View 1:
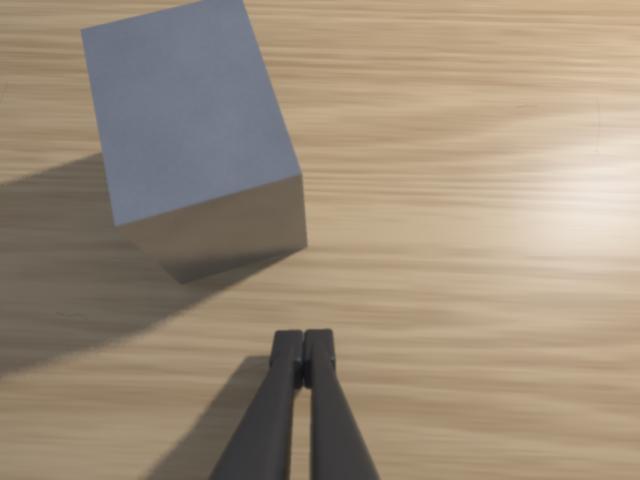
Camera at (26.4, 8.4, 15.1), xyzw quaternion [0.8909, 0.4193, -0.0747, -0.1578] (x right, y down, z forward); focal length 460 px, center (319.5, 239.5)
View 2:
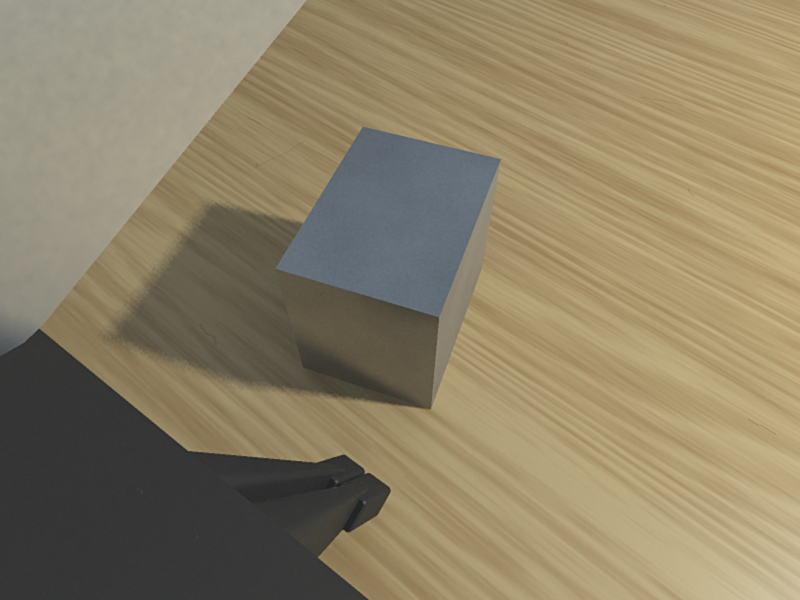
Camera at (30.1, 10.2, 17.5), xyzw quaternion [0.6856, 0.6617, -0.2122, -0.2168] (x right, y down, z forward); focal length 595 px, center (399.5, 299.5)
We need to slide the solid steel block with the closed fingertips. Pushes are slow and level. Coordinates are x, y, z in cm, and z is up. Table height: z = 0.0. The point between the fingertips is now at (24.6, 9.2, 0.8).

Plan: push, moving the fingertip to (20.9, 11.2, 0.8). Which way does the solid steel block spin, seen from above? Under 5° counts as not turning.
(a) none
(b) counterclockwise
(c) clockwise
b
